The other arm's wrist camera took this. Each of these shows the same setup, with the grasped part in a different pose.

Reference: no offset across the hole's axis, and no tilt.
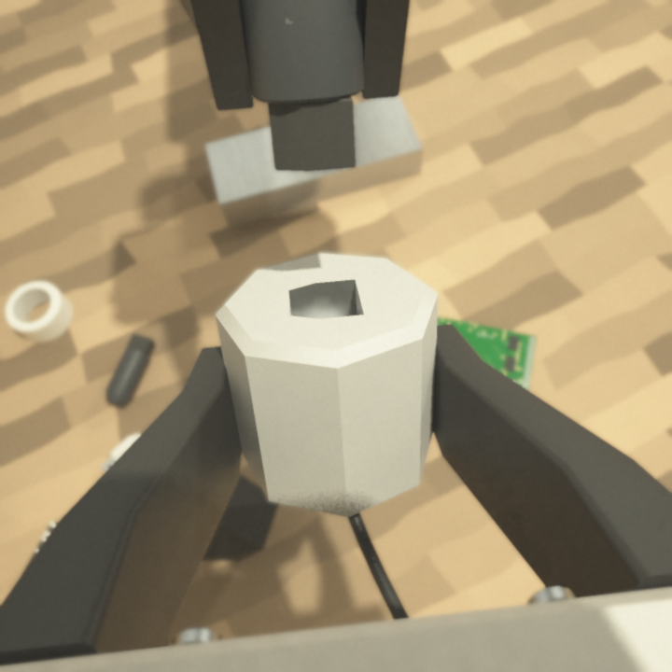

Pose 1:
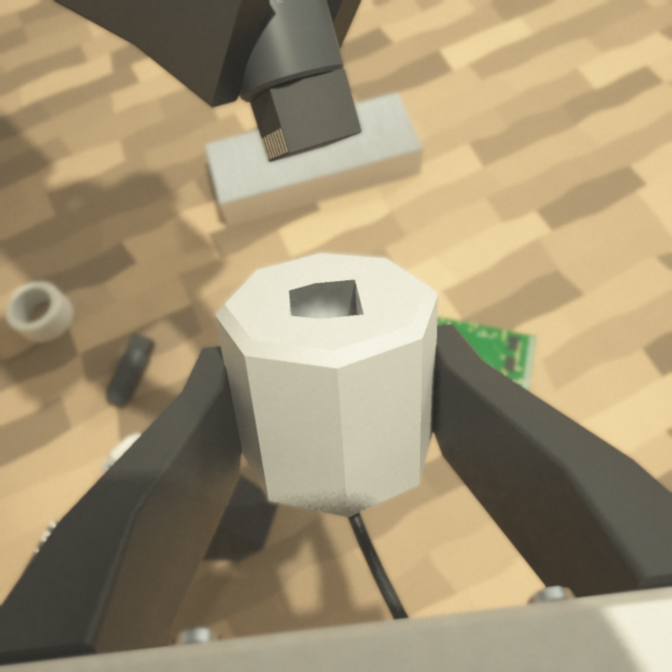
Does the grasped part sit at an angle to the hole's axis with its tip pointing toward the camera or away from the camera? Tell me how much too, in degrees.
toward, 17°
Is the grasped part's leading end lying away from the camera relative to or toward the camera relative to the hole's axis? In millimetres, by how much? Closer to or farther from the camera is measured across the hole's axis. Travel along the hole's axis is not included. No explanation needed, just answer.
away, 3.0 mm
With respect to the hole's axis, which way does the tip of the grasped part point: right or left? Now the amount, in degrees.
right, 12°
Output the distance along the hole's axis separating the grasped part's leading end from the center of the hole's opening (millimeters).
26.2 mm

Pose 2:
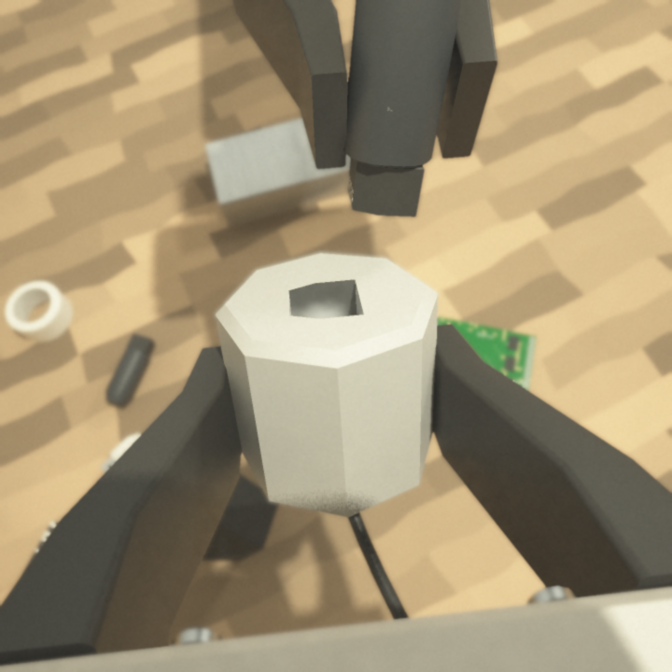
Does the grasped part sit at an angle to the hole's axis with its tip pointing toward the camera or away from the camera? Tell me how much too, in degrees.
away, 6°
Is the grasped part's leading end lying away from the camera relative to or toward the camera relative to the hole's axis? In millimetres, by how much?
away, 18.9 mm
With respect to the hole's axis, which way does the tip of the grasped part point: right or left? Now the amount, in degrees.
left, 8°
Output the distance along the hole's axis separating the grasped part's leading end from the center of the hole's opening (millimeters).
11.1 mm

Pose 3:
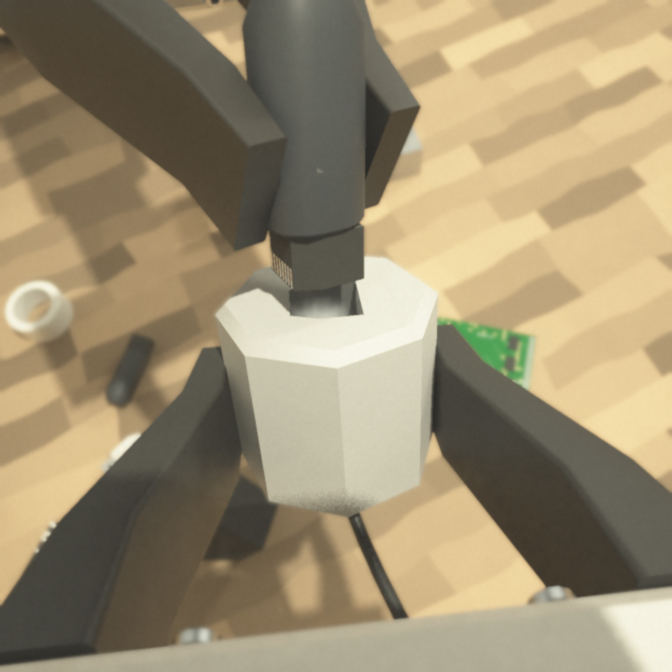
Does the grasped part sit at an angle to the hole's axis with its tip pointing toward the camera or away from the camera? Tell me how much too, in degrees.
away, 1°
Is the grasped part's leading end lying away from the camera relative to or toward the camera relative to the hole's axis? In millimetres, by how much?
toward, 1.6 mm
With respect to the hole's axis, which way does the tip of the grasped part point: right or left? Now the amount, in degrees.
left, 2°
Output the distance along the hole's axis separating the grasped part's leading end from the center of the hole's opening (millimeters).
6.2 mm

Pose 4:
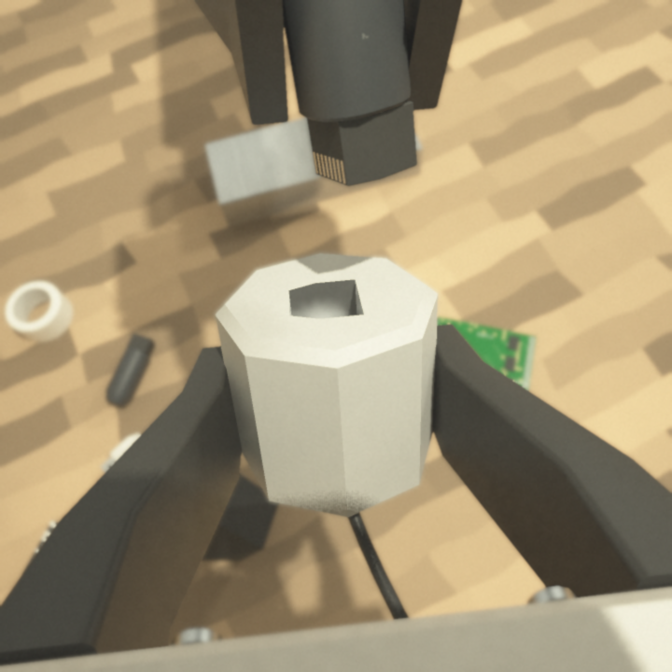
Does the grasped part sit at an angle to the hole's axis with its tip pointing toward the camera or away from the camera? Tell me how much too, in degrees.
away, 1°
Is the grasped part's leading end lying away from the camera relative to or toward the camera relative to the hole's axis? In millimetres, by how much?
away, 0.4 mm
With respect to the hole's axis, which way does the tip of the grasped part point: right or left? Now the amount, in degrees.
right, 5°
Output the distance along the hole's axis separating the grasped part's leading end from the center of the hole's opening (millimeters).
23.1 mm

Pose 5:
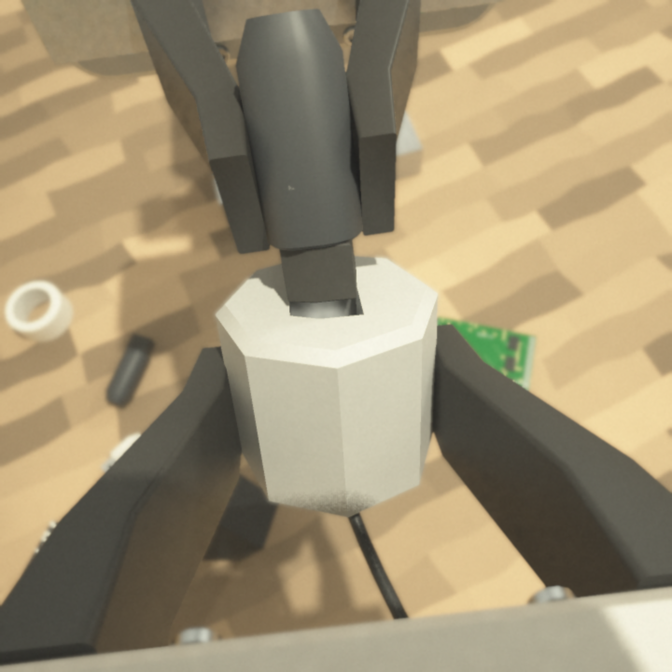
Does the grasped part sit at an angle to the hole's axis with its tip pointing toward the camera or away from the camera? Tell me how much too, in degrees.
toward, 7°
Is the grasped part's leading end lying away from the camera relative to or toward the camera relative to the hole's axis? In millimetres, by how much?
away, 1.5 mm
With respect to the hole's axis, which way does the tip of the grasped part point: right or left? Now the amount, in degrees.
right, 4°
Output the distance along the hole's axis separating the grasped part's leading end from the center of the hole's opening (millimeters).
1.4 mm

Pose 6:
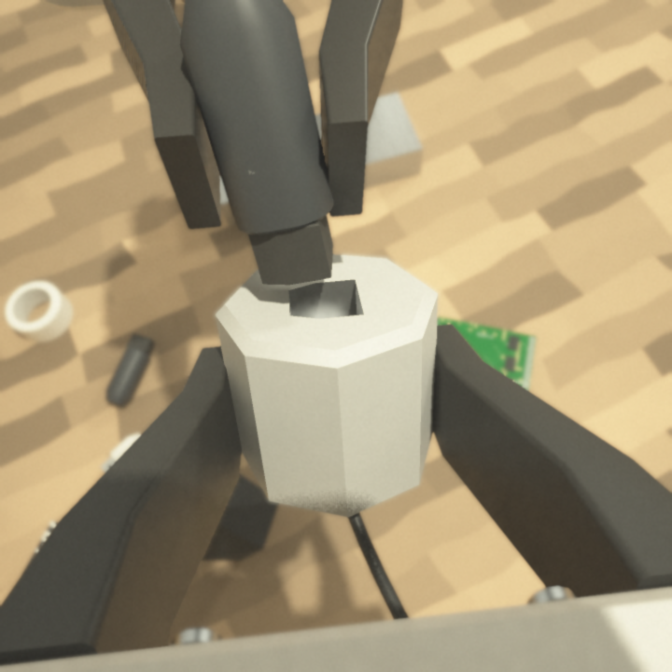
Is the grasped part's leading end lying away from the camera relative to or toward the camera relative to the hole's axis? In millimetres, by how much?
away, 1.4 mm
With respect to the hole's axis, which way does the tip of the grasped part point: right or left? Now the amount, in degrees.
right, 8°
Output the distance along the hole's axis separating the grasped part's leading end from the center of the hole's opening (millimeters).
6.1 mm

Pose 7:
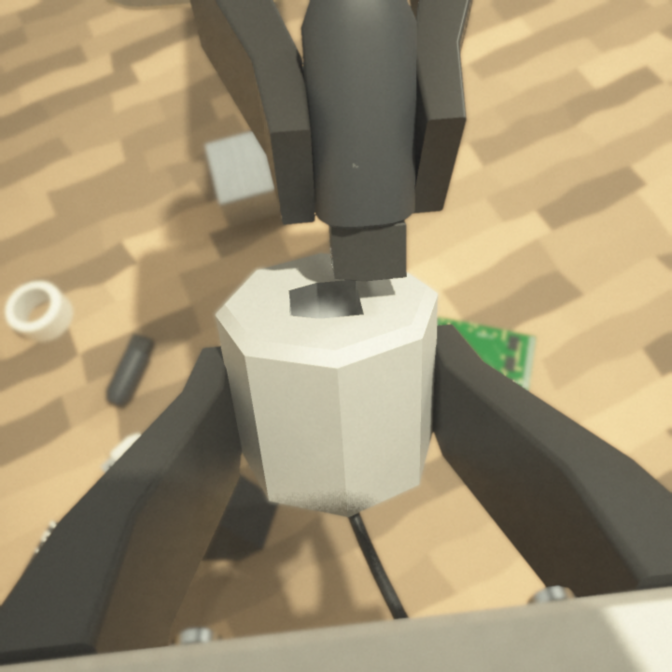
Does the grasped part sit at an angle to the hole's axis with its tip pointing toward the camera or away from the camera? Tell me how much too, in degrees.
0°
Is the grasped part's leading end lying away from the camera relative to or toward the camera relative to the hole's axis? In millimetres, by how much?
away, 2.0 mm
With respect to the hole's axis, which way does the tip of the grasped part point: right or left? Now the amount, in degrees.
0°
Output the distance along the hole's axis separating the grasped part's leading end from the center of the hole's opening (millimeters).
5.4 mm
